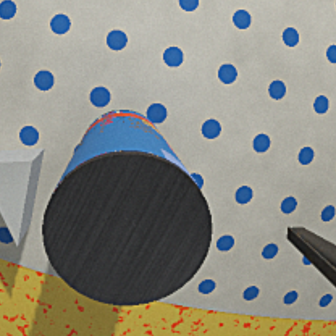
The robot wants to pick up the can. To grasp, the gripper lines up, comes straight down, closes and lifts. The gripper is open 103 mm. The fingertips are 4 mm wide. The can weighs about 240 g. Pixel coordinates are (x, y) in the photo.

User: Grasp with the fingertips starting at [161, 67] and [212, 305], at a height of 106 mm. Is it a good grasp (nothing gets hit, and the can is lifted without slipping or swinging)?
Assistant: No.
